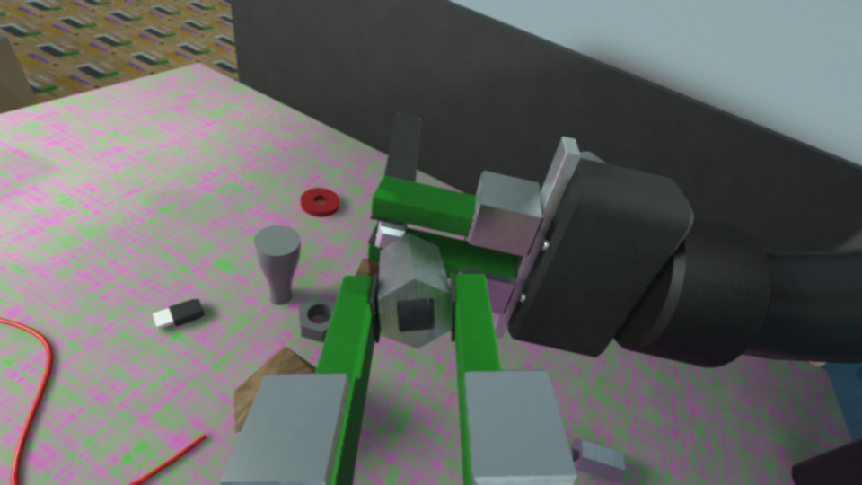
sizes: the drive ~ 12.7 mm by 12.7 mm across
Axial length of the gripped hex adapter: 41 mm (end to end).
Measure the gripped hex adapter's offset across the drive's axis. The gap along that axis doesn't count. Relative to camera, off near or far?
Far
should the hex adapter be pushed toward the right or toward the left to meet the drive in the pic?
toward the left
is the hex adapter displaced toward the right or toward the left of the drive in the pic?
toward the right
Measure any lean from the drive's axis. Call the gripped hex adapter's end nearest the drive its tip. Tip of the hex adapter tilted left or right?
Left
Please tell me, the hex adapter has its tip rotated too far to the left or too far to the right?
Too far to the left.
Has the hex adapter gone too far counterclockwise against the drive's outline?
Yes
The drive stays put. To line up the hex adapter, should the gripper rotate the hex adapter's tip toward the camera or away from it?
Rotate the tip 16.8° toward the camera.
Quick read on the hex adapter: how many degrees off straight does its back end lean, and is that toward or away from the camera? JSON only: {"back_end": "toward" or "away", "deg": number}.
{"back_end": "toward", "deg": 16.8}
